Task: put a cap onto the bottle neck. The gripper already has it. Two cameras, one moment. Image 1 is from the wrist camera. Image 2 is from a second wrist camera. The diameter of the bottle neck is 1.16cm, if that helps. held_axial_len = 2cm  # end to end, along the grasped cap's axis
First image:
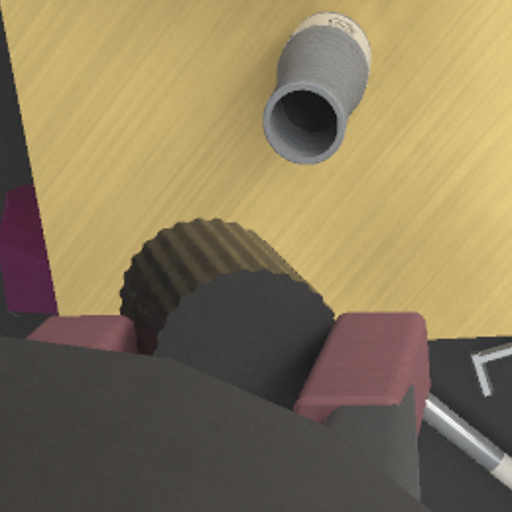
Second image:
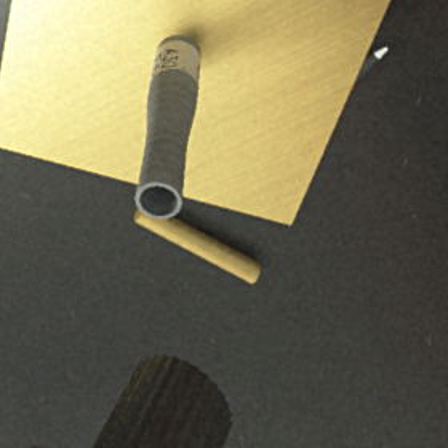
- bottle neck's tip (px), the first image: (304, 124)
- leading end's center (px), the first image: (206, 300)
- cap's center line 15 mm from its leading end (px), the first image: (239, 345)
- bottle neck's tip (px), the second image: (158, 201)
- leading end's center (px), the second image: (181, 399)
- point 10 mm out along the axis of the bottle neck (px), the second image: (154, 232)
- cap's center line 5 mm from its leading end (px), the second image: (169, 425)
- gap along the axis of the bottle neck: 52.0 mm
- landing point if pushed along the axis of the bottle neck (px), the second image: (195, 183)
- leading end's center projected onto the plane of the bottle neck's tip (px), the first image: (258, 183)

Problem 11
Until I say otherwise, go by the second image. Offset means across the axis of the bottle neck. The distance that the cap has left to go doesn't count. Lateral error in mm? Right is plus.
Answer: 8.5 mm

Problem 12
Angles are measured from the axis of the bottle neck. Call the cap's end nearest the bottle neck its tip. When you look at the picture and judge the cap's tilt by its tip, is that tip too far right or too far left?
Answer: The tip is too far right.

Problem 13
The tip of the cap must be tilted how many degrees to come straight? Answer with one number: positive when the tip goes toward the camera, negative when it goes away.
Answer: +3°

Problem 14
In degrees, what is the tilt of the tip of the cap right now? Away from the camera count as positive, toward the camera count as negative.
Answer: +3°

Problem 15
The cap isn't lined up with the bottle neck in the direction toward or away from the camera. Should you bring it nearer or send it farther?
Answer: Farther

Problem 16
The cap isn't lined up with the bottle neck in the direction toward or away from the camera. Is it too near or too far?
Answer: Too near

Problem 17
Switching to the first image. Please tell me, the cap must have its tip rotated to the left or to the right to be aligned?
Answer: To the right.

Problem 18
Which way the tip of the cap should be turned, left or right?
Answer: It should be turned to the right.
